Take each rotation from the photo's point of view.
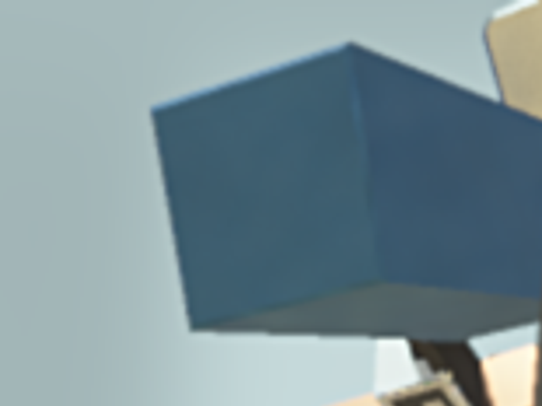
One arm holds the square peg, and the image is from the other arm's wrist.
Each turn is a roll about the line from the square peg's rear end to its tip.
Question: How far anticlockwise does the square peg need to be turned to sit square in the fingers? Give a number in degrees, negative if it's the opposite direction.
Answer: 4

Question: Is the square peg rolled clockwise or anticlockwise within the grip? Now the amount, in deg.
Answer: Clockwise, 4 degrees
